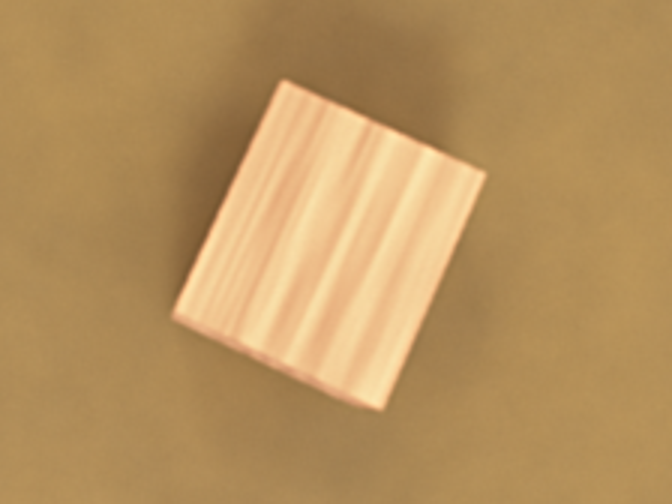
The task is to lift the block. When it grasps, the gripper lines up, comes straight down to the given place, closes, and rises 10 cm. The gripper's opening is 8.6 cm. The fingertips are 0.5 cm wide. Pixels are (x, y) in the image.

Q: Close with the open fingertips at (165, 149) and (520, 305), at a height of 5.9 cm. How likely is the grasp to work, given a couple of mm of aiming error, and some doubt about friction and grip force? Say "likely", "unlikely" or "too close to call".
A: unlikely
